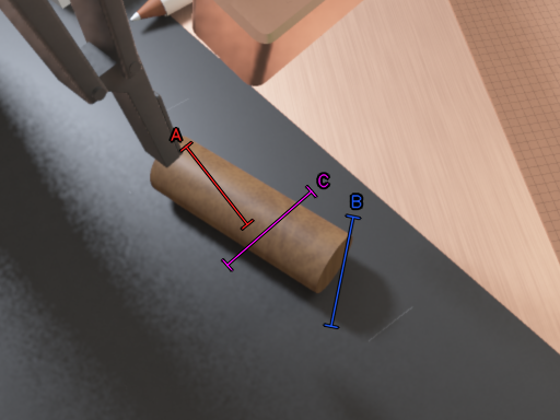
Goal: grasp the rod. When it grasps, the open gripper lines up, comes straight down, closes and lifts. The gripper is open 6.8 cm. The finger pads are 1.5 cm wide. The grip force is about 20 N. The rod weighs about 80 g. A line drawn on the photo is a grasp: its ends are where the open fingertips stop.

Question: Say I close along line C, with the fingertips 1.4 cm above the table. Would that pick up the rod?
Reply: Yes.
